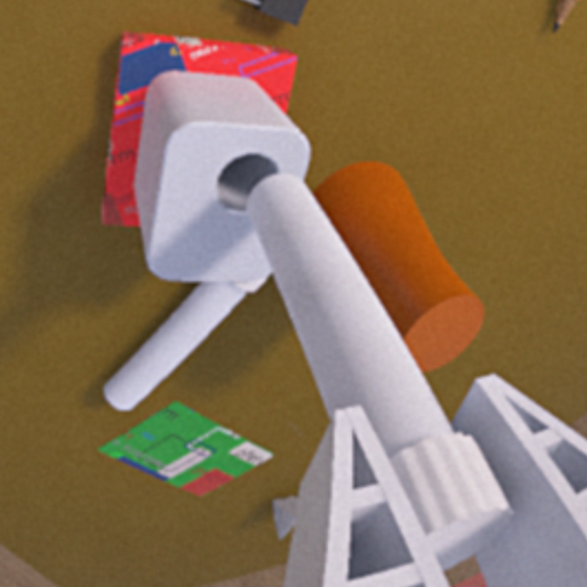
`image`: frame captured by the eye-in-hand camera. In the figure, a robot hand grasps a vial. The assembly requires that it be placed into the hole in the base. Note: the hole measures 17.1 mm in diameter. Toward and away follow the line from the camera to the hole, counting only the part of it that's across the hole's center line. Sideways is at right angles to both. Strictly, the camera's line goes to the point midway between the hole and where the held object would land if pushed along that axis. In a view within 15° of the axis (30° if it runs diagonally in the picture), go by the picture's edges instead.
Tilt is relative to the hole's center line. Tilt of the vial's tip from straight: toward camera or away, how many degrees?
Away, 1.8°
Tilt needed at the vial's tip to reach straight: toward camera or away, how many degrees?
Toward, 1.8°
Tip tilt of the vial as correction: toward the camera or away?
As correction, the tip should be tilted 1.8° toward the camera.
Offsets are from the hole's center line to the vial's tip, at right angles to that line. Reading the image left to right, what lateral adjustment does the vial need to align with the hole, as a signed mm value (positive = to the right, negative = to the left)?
-4 mm
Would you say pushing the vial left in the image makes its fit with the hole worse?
No
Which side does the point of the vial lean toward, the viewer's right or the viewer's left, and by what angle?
The viewer's right, 1.6°
